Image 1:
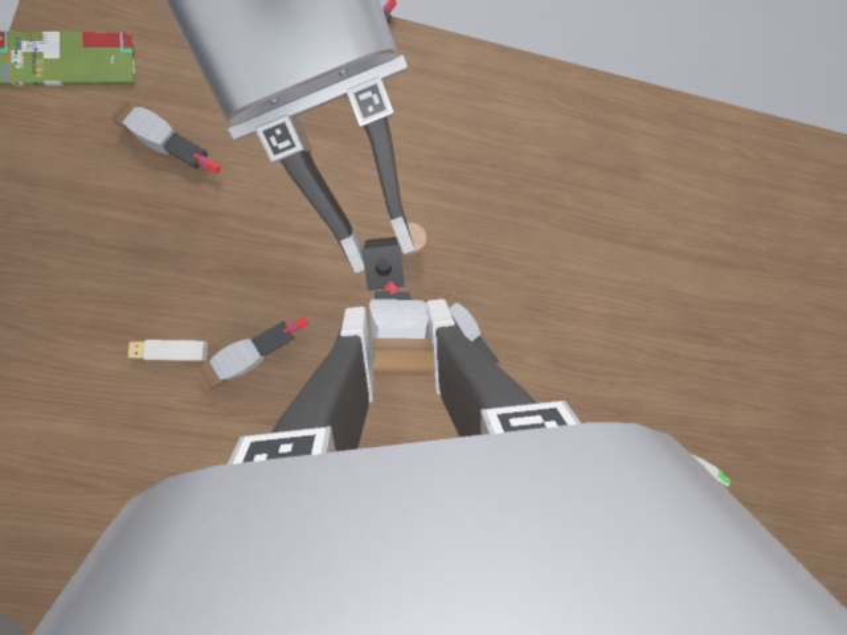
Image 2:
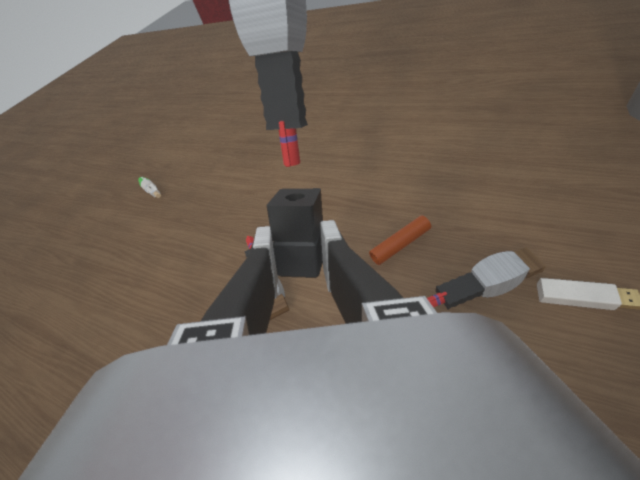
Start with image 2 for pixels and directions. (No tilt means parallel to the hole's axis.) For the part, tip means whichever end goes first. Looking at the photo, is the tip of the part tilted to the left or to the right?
To the right.
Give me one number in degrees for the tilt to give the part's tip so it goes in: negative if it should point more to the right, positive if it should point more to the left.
+2°
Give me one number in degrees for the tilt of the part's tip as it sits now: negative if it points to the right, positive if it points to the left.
-2°
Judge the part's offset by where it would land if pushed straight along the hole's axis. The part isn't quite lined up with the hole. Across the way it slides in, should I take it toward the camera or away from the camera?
toward
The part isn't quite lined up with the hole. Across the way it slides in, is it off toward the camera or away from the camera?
away
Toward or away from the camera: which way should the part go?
Toward the camera
